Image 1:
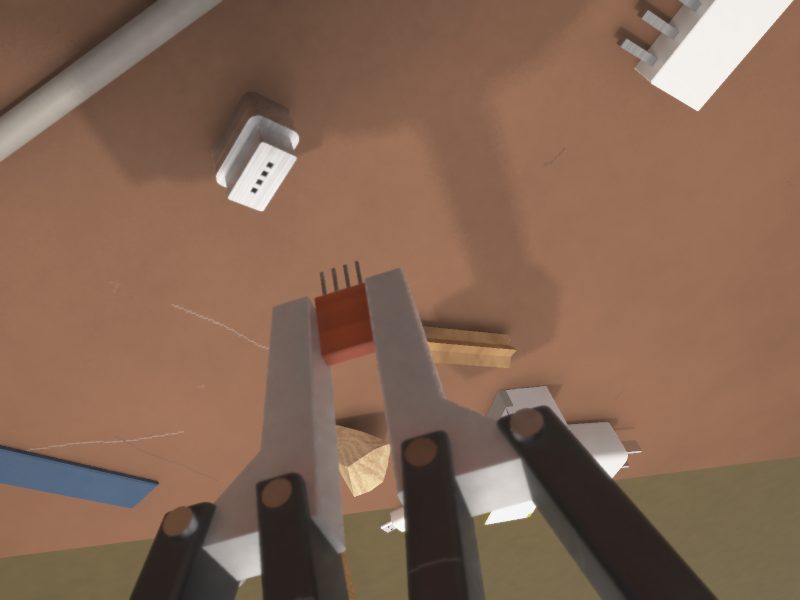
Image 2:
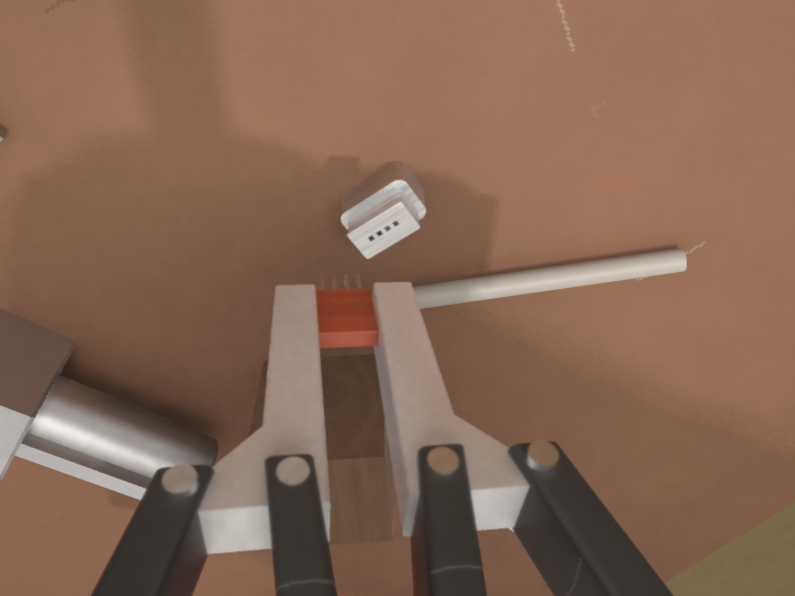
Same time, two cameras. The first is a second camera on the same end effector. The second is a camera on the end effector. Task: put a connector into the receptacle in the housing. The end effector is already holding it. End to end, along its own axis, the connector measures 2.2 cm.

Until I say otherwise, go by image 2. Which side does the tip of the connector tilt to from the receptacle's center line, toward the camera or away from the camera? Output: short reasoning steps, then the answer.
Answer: If it were straight, the connector would be seen about 34° from end-on
It's seen about 32° from end-on
Its rear end leans 34 - 32 = 2° toward the camera, so its tip points away from the camera
Final answer: away

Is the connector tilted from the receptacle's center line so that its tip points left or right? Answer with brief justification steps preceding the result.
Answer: Tip at (339, 276)
20 mm back along its center line: (347, 333)
If it were straight, that would be at (334, 337)
The difference has a component of 12.9 px right
At about 5.37 px/mm, that's 12.9 / 5.37 = 2.4 mm
Its rear end leans asin(2.4 / 20) = 7° that way, so its tip points left
Final answer: left

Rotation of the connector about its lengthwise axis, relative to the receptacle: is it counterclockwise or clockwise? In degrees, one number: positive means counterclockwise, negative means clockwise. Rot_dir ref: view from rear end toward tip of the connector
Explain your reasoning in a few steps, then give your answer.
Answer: Across its tip, its midline runs from (319, 277) to (359, 276)
Matched to the receptacle, that would run from (323, 287) to (355, 266)
So it's rolled about 38° clockwise
Final answer: -38

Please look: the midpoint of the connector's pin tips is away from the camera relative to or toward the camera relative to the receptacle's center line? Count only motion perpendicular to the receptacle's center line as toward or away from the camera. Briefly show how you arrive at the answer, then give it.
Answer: Image 2: tip at (339, 276), receptacle at (383, 231)
Image 1: tip at (339, 267), receptacle at (262, 178)
Let g be the gap along the axis, d the offset away from image 2's camera, and s the offset to the right in image 2
s ≈ -9.8 mm
In image 2 it looks 9.4 mm out along the axis: 0.51 g + 0.86 d + 0.05 s = 9.4
In image 1 it looks 20.8 mm out along the axis: 0.56 g - 0.81 d + 0.19 s = 20.8
Solving: g = 30.7 mm, d = -6.7 mm
Final answer: toward
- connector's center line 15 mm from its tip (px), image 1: (348, 323)
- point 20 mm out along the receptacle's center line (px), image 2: (384, 275)
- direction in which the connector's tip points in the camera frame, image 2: [-0.15, -0.55, 0.82]
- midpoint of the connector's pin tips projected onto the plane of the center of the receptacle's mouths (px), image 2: (345, 206)
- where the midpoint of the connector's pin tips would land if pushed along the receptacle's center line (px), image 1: (311, 183)

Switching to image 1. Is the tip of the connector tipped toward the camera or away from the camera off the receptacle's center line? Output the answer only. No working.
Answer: toward
